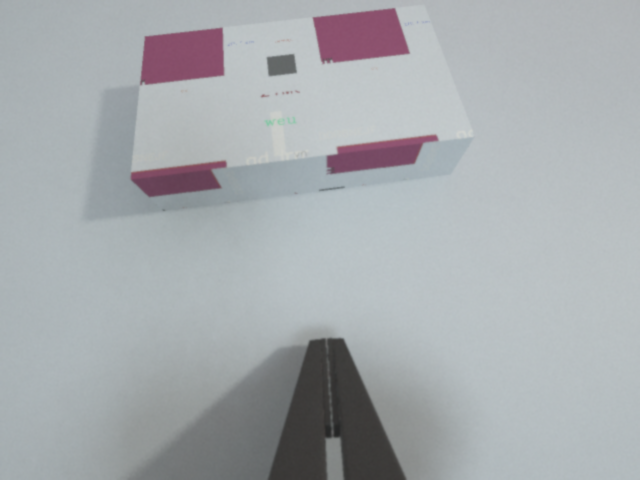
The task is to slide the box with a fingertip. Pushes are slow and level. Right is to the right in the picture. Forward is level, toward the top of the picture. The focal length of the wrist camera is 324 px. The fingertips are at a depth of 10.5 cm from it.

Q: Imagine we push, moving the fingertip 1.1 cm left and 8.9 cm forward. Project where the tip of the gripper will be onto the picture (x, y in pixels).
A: [298, 126]

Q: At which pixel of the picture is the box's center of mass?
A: [297, 105]

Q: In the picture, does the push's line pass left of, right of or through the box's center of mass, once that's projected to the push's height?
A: Through it

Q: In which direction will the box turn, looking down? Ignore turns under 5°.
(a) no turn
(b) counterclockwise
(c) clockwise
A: a

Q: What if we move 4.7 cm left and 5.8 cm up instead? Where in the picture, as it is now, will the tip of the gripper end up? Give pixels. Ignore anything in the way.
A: [31, 320]

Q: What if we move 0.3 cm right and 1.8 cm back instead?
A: [337, 405]
